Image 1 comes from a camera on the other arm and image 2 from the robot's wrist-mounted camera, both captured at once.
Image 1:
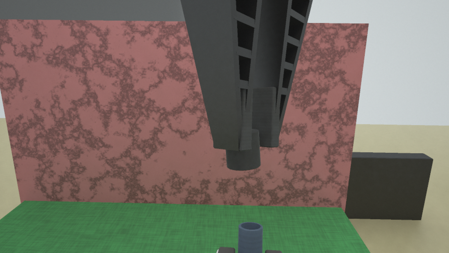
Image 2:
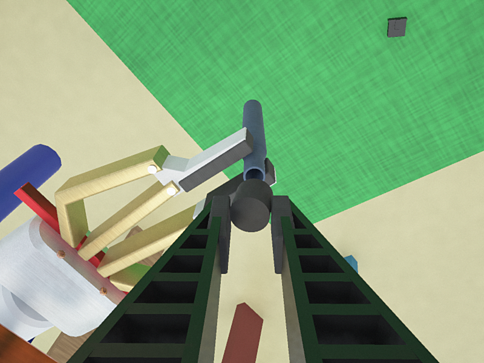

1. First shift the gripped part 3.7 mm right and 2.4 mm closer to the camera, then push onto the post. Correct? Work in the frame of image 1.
Not yet. Swing the gripped part's tail end 5° right and 7° farther from the camera, pivoting on its leading end. Then make that move, and push it straight on.
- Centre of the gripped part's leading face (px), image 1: (243, 165)
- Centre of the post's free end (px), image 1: (250, 225)
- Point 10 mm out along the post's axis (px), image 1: (251, 202)
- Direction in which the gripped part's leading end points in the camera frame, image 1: [0.07, 0.99, 0.12]
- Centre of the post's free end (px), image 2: (254, 176)
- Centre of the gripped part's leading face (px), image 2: (254, 194)
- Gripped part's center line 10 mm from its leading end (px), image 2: (251, 207)
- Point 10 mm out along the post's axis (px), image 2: (254, 186)
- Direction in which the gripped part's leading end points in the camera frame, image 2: [0.16, -0.45, 0.88]
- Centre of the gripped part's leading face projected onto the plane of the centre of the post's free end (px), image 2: (254, 168)
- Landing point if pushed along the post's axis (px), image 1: (242, 223)
